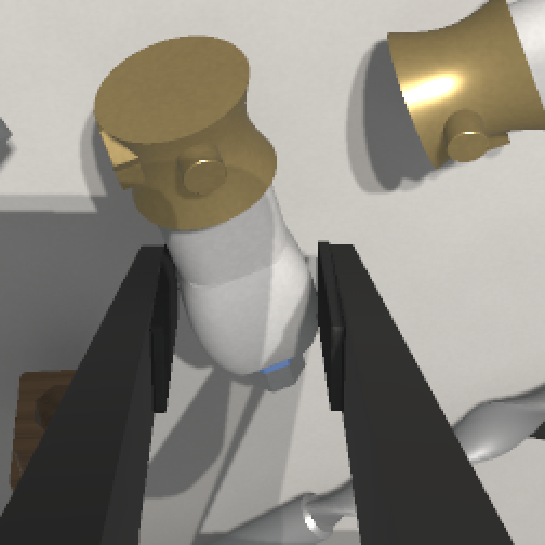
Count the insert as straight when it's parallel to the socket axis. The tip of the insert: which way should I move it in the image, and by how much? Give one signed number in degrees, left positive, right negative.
13°

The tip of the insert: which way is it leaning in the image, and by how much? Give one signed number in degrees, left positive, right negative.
-13°

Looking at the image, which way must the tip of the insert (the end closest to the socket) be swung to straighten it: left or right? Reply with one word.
left

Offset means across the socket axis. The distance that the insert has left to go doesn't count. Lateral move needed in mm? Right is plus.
-33 mm

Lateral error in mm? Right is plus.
33 mm
